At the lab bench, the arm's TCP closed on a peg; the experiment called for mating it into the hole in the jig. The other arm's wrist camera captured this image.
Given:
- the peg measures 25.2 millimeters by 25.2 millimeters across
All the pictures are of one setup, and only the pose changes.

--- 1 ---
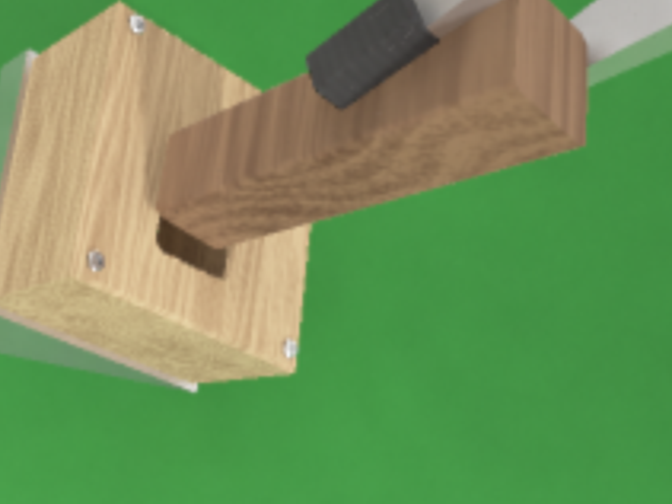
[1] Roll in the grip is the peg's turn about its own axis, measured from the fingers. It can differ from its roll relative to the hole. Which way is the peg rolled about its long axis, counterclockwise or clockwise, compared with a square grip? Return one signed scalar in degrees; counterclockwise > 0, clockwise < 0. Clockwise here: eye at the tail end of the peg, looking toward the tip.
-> 0
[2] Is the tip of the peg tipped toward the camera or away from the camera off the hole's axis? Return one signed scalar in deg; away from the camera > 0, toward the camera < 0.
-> -2
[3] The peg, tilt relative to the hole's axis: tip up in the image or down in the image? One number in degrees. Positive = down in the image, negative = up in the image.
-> 0
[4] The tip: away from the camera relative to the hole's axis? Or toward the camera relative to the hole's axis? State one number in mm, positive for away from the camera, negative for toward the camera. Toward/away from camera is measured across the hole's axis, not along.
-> -1.2
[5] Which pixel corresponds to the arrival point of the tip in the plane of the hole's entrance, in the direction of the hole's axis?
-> x=187, y=194

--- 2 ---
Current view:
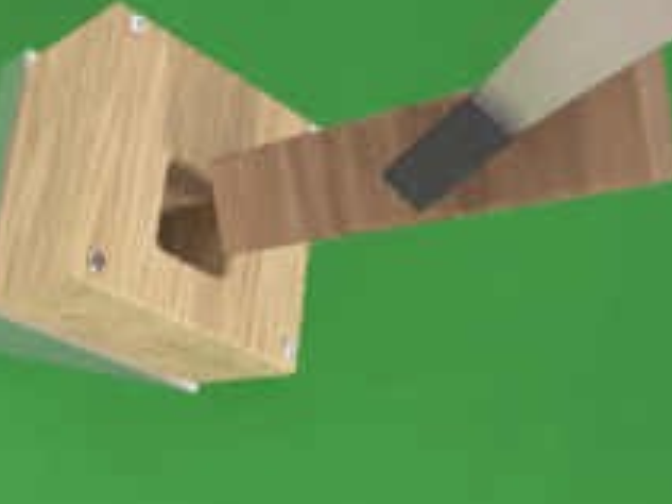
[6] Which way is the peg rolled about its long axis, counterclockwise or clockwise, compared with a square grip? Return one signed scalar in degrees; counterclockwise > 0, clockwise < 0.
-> -18
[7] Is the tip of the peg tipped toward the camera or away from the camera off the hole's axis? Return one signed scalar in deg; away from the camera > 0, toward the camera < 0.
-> -9
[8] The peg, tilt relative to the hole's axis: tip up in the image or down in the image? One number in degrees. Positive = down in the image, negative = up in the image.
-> -5
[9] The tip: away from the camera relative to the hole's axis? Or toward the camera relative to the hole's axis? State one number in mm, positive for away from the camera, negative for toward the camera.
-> 3.9
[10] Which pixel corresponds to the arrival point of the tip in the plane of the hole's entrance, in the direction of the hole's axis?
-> x=207, y=214

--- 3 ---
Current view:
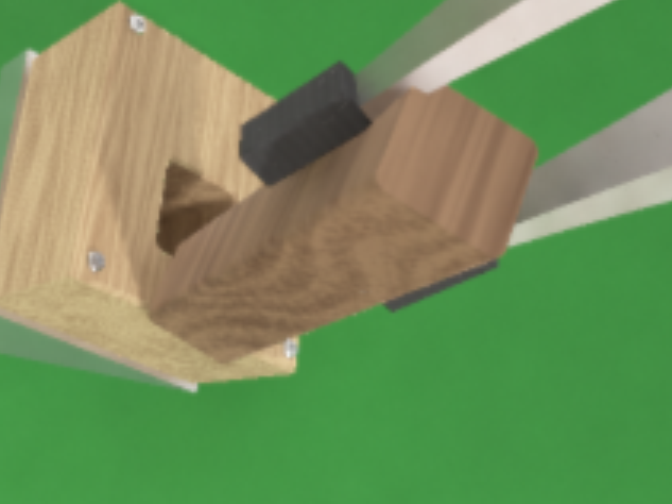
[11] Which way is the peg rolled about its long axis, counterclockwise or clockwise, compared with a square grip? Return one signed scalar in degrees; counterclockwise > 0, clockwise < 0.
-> 1
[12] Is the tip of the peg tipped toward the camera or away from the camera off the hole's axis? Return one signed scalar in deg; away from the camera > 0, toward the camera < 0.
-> 16
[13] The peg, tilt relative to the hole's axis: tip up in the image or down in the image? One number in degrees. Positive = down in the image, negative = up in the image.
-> 10
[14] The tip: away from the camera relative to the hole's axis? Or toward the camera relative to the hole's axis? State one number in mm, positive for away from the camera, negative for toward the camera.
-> -11.9
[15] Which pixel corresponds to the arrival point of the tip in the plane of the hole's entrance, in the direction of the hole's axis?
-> x=189, y=305

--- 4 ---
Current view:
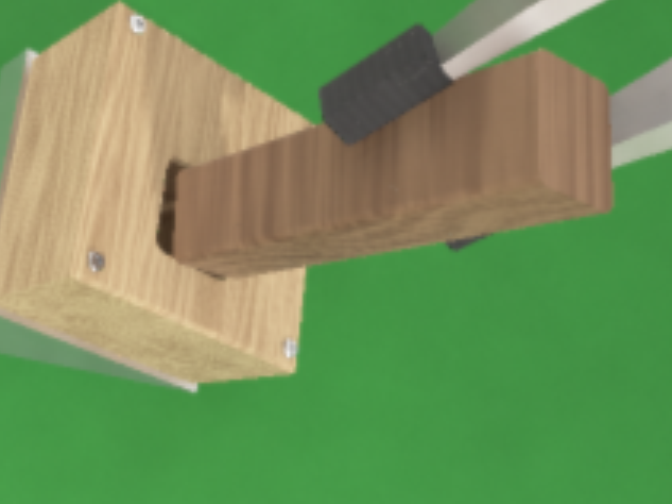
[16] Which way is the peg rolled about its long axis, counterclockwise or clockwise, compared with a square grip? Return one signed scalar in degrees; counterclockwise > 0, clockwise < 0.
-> 22
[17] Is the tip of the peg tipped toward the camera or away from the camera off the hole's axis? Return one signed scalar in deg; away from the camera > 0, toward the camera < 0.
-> 1
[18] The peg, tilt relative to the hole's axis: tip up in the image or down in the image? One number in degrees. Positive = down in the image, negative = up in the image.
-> -2
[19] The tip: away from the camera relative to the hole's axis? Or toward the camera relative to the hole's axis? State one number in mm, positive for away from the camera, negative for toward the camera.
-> -2.9
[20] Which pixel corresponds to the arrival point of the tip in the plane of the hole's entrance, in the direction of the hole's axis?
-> x=194, y=230
